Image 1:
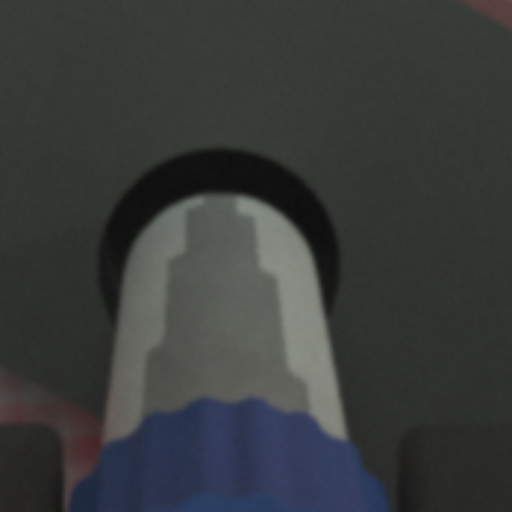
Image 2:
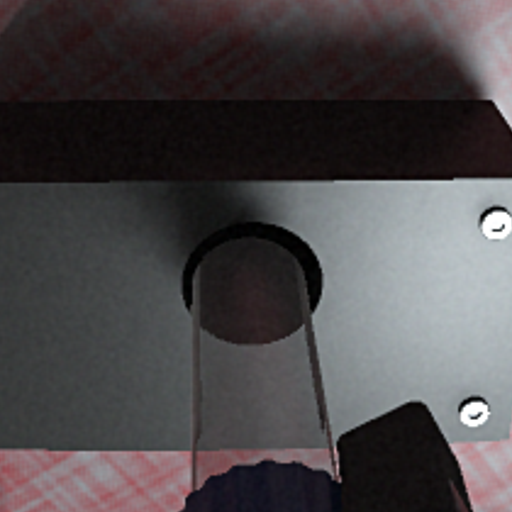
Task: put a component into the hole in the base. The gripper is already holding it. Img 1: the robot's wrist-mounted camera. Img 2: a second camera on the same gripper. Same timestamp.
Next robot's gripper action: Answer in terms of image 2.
It's lined up and straight, so push it straight in.
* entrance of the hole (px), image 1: (219, 266)
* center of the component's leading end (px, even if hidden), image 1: (219, 284)
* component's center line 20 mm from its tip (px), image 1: (222, 385)
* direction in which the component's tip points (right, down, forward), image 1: [-0.02, -0.07, 1.00]
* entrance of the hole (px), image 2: (252, 285)
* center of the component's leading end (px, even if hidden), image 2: (248, 284)
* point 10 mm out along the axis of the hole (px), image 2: (256, 329)
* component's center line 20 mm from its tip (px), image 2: (256, 378)
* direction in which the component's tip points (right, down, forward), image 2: [-0.07, -0.37, 0.93]
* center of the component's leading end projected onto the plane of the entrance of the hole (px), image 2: (248, 279)
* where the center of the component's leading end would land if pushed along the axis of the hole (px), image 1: (219, 279)
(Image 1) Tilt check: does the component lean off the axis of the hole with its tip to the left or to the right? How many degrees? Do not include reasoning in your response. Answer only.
0°
